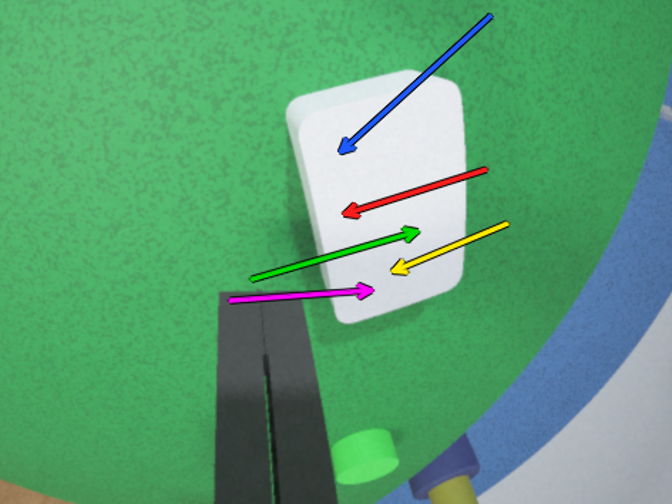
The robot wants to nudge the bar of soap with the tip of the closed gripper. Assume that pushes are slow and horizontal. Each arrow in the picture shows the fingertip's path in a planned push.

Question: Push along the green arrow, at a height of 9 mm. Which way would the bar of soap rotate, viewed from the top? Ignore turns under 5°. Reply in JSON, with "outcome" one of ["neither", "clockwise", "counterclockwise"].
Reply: {"outcome": "counterclockwise"}
